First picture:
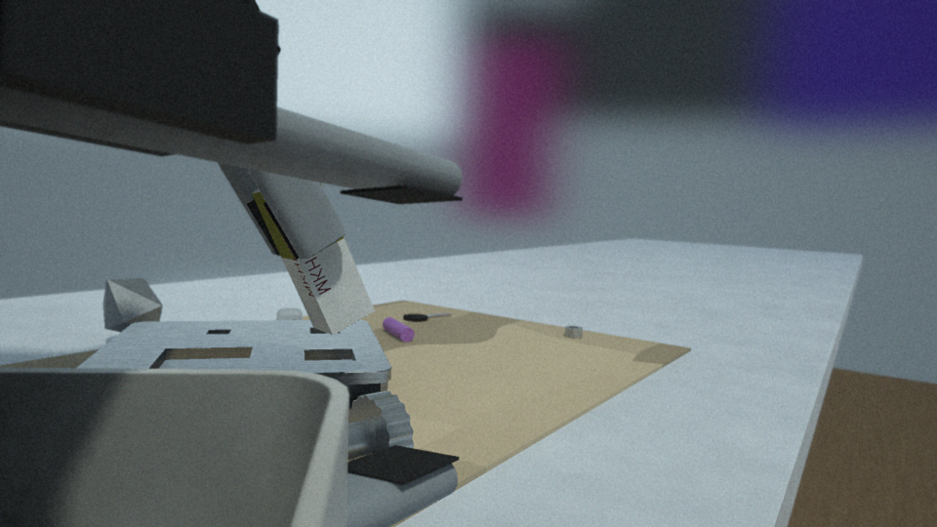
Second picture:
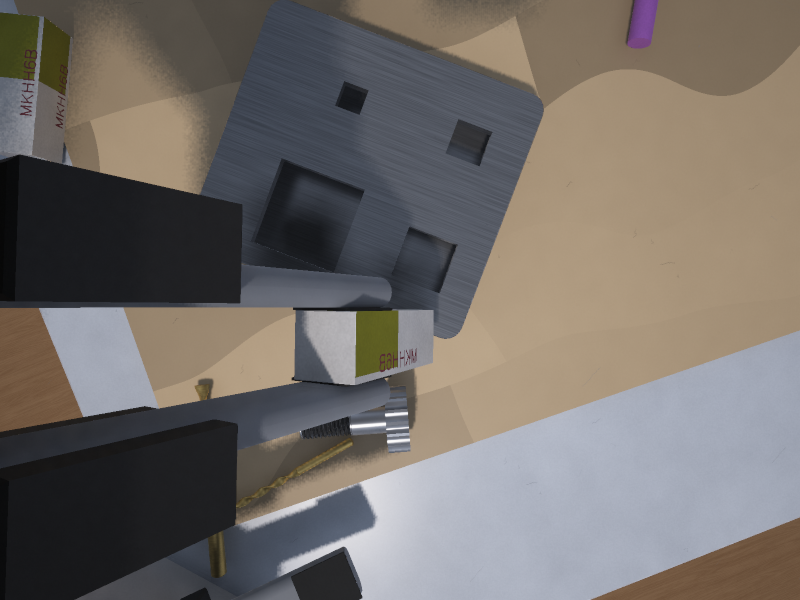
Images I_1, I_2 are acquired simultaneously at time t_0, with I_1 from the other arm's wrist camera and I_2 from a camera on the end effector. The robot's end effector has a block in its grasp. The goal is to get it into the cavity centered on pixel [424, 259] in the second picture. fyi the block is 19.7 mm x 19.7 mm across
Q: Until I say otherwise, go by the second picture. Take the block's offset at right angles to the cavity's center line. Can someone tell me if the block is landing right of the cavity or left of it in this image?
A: It's landing left of it.
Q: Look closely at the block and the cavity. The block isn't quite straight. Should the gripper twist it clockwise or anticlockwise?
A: clockwise
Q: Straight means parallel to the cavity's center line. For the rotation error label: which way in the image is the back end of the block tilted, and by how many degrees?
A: Left, 25°
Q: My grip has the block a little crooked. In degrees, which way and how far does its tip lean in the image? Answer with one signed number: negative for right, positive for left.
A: -25°
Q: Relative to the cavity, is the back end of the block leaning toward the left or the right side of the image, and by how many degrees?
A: Toward the left side, 25 degrees
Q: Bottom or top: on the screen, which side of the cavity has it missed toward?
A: bottom
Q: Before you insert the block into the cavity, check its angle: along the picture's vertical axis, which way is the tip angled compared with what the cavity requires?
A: Down
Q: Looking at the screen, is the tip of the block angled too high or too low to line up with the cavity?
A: Too low
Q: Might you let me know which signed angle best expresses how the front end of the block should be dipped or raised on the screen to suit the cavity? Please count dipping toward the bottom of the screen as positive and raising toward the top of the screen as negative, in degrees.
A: -3°
